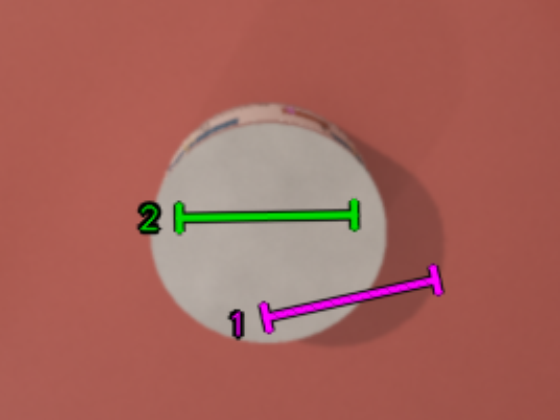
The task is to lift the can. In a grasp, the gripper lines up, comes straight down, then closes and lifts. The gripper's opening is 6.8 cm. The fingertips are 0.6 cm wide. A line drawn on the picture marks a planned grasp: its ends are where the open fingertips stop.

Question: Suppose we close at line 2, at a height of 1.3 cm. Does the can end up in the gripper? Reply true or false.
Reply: false
